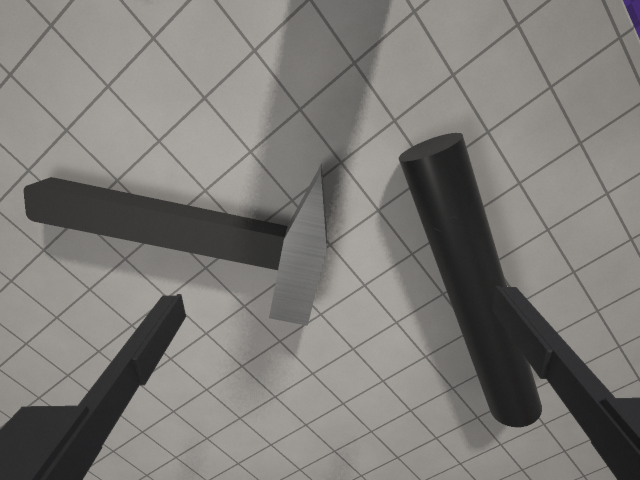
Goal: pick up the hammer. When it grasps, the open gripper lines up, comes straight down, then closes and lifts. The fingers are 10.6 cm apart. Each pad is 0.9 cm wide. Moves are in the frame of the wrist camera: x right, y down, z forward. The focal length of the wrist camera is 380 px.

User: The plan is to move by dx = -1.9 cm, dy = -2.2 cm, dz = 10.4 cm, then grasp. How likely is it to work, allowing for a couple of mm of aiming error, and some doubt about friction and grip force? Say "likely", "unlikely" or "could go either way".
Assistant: unlikely

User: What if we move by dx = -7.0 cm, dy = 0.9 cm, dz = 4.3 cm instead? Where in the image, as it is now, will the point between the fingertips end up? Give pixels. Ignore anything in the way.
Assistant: (178, 304)

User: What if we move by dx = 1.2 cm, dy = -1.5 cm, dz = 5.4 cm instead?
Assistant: (356, 253)

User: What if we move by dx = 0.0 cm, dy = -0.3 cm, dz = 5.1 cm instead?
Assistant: (331, 278)

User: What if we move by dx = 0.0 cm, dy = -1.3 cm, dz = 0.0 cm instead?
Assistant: (336, 264)

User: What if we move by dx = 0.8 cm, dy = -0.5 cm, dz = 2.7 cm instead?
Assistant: (353, 279)

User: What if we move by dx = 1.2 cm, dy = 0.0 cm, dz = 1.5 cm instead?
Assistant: (365, 295)

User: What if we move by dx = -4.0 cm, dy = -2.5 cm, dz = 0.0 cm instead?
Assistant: (219, 228)
